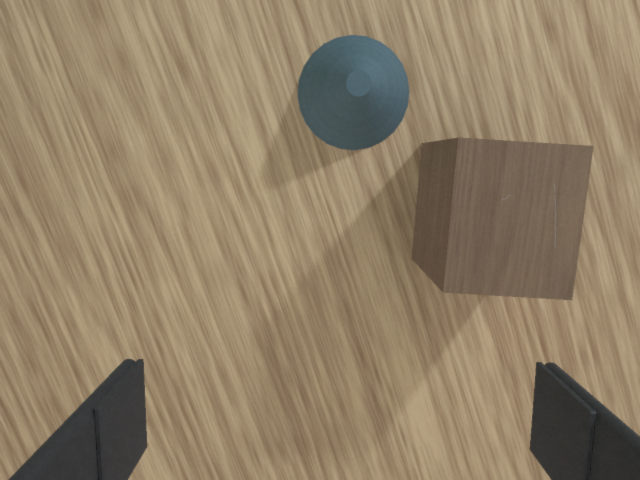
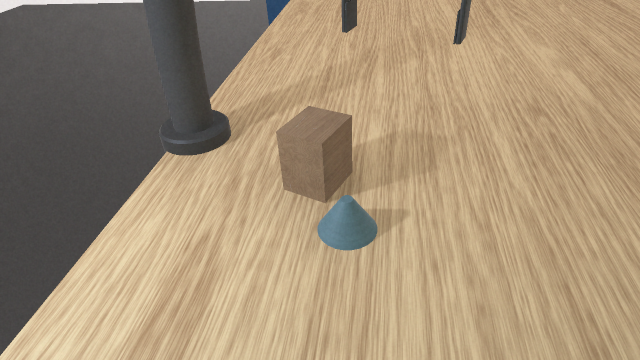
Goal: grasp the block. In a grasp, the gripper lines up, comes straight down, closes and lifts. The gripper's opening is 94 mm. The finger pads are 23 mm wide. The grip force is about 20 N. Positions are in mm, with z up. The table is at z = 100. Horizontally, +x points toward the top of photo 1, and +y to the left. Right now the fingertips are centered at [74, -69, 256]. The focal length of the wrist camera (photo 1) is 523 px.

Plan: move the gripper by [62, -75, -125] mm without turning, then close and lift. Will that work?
Yes

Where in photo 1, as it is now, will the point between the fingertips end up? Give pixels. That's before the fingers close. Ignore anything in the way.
[492, 152]
